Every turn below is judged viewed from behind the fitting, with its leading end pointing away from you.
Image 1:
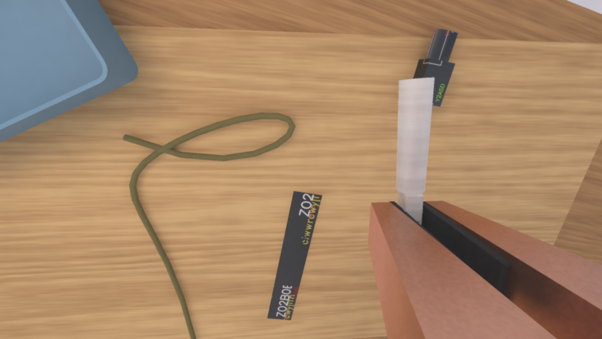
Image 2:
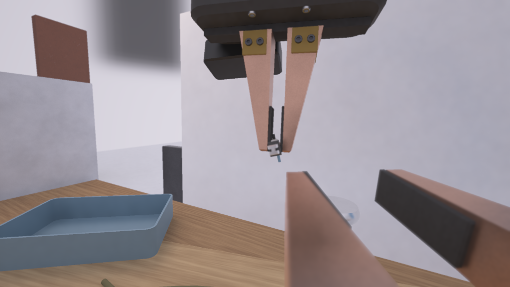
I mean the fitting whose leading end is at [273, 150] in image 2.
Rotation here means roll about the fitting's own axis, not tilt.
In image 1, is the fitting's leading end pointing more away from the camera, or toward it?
Away

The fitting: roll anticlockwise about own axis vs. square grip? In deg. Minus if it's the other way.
-14.3
